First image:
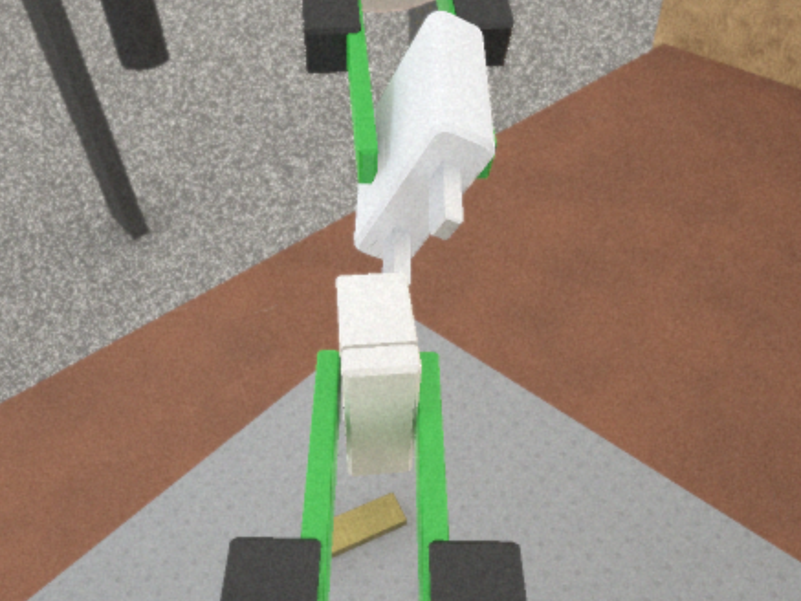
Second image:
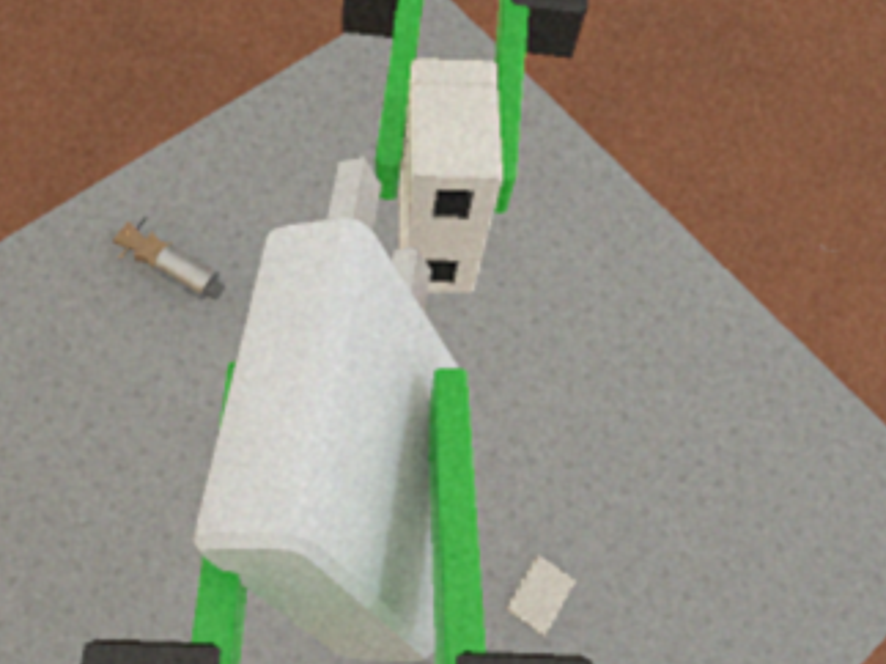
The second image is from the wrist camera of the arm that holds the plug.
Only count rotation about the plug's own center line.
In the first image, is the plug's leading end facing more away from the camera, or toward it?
Toward
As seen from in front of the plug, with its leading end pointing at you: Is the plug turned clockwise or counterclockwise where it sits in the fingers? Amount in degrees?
24.4° clockwise
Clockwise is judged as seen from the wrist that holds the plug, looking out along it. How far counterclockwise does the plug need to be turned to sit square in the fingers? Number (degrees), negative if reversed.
-24.4
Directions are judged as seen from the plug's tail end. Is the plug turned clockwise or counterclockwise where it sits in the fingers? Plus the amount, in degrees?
24.4° counterclockwise
